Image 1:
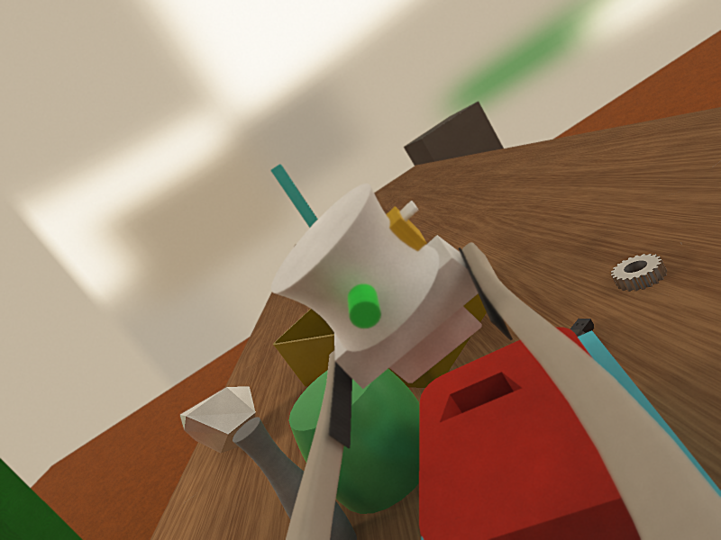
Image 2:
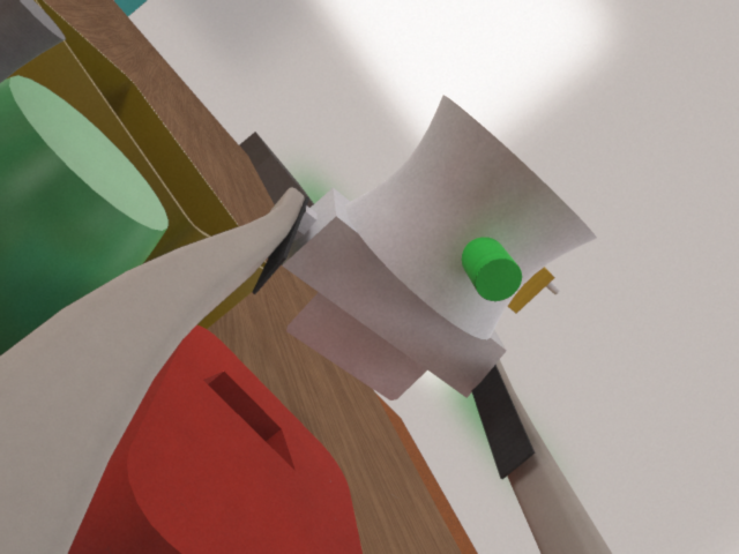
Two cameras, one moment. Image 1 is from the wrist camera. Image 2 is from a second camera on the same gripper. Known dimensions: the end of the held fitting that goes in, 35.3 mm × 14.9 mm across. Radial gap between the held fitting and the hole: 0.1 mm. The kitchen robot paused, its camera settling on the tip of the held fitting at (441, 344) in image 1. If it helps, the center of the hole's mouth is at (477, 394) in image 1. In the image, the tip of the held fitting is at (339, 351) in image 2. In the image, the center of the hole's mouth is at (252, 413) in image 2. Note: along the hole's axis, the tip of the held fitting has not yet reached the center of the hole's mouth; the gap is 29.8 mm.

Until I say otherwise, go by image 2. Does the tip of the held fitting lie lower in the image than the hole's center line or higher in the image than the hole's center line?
Lower
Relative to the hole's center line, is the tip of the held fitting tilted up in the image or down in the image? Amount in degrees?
6° down
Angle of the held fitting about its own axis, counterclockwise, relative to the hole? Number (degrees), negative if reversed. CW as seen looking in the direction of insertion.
+6
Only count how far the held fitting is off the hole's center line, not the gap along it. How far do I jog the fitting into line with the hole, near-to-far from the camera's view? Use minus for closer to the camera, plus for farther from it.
+5 mm
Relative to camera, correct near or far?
Far
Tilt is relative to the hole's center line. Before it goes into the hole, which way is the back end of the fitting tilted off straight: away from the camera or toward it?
The back end is tilted 15° toward the camera.
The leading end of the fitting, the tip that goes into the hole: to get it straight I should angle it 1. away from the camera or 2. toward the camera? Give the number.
2
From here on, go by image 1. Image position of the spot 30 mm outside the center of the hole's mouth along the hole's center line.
(440, 337)
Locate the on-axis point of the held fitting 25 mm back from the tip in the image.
(397, 305)
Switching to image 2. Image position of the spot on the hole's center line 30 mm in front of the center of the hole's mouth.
(337, 343)
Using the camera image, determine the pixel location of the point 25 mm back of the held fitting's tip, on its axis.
(404, 284)
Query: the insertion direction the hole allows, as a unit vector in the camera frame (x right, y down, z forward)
[-0.77, 0.63, 0.03]
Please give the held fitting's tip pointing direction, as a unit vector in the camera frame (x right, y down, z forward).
[-0.66, 0.70, 0.28]
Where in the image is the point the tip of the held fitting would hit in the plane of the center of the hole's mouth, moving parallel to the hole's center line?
(251, 423)
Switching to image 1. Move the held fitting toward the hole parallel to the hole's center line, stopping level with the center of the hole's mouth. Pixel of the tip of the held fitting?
(478, 402)
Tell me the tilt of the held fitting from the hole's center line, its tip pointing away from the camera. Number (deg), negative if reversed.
+9
